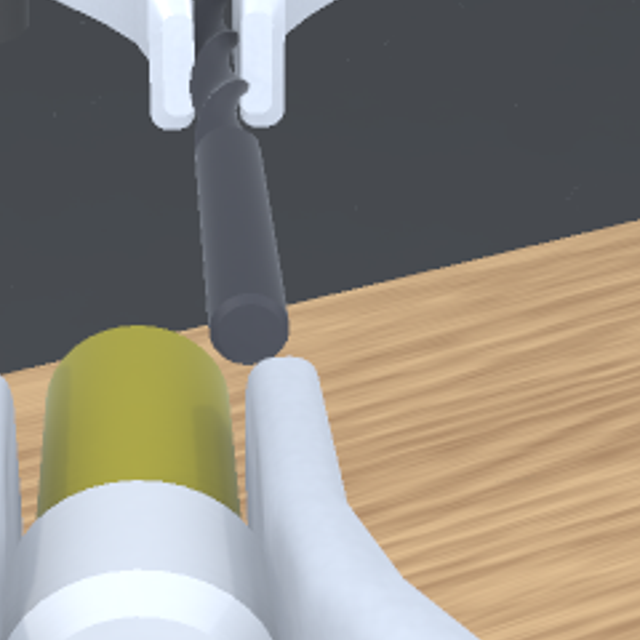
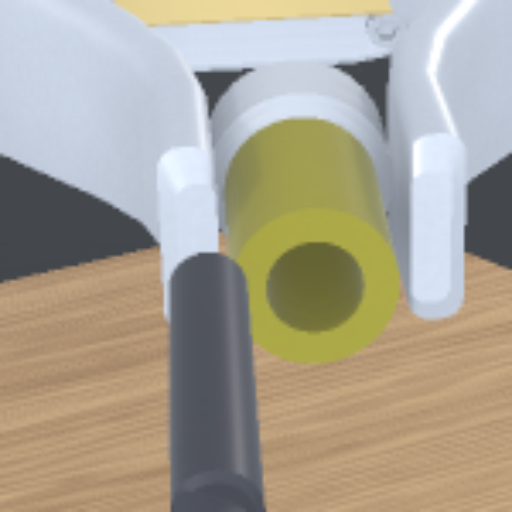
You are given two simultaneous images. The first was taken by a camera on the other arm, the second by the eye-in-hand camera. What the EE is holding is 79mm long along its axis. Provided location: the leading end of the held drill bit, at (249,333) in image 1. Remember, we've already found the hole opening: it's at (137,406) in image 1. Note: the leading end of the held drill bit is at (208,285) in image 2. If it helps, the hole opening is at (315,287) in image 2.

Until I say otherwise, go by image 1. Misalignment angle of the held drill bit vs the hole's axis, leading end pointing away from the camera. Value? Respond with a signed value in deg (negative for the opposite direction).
0
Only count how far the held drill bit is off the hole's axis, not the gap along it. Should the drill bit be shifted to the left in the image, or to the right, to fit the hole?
It should be shifted to the left.
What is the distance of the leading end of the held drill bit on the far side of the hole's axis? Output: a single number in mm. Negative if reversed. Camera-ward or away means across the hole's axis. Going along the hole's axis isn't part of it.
-3
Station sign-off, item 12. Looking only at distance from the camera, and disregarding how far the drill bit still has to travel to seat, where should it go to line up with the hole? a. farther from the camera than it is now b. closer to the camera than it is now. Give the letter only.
a
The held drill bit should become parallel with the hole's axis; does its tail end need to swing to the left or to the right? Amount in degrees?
0°
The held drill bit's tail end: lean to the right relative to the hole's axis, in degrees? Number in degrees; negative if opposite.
0
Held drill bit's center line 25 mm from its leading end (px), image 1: (233,200)
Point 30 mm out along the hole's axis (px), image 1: (136,234)
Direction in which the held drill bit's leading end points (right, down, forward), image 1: [0.00, 0.45, -0.89]
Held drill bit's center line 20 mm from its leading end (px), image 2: (213,403)
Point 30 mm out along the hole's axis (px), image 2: (341,465)
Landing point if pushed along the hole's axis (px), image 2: (206,258)
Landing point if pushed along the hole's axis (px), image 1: (254,367)
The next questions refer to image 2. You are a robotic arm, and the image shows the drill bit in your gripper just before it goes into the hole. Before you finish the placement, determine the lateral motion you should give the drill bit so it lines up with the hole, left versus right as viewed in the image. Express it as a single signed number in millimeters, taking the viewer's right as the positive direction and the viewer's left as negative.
+8 mm
